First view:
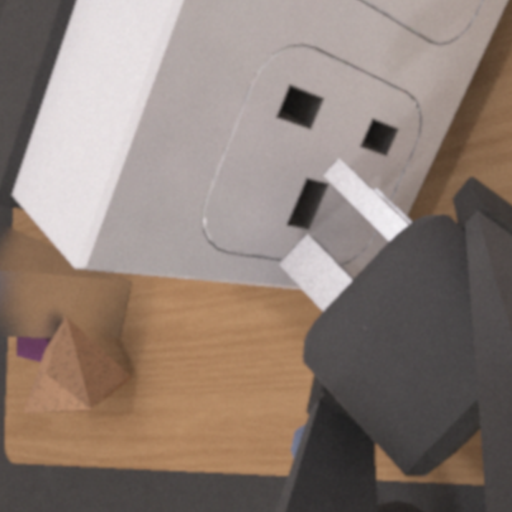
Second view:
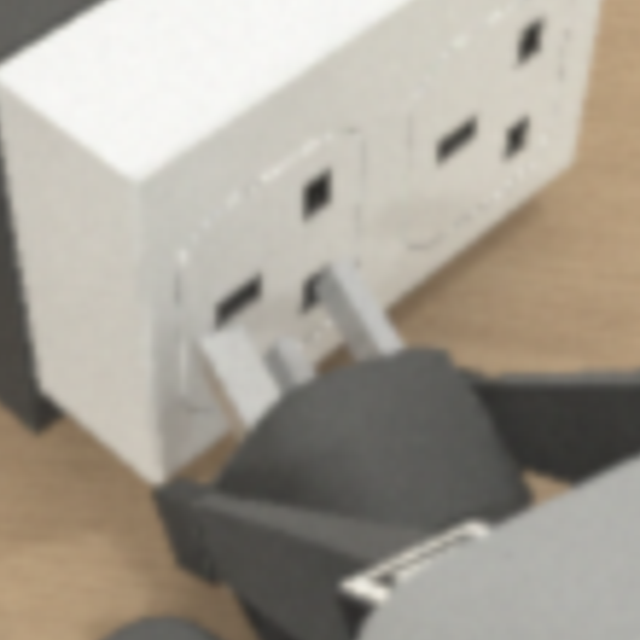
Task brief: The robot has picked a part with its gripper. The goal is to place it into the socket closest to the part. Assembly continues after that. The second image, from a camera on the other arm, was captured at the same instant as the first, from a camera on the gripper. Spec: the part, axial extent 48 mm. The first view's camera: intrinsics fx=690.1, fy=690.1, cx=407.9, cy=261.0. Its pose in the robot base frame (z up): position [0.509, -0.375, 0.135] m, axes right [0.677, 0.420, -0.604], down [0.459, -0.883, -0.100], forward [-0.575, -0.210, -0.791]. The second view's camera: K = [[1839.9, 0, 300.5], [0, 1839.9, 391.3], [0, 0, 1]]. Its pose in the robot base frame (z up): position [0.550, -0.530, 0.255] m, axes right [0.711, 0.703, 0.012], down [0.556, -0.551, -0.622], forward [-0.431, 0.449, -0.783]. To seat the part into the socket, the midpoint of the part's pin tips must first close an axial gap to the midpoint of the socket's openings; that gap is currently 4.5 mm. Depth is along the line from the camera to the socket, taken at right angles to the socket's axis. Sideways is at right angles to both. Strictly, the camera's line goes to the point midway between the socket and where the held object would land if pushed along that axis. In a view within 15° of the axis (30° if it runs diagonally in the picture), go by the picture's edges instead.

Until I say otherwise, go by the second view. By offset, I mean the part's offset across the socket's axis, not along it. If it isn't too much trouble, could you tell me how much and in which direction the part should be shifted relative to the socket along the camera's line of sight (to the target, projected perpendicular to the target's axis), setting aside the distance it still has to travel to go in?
3.9 mm away from the camera
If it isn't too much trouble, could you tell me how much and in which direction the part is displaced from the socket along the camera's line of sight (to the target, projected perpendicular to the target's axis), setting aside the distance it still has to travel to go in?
3.9 mm toward the camera
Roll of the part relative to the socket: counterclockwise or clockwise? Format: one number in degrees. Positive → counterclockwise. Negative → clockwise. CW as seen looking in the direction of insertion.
-14.8
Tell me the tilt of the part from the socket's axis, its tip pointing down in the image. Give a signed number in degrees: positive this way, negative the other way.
-21.1
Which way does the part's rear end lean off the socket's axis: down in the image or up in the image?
Down
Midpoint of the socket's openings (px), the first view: (323, 169)
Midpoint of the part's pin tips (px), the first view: (322, 220)
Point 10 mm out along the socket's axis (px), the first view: (356, 190)
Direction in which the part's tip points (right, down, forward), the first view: [-0.69, -0.68, 0.27]
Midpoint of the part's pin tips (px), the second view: (253, 324)
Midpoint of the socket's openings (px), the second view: (273, 275)
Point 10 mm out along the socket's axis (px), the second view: (318, 310)
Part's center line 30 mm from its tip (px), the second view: (348, 489)
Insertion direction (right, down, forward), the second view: [-0.71, -0.56, 0.43]
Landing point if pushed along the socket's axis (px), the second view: (232, 308)
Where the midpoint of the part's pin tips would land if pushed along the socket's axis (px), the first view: (308, 210)
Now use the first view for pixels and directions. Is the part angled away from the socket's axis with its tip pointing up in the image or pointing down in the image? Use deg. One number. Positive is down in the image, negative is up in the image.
-10.4
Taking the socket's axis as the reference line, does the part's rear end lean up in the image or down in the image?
Down
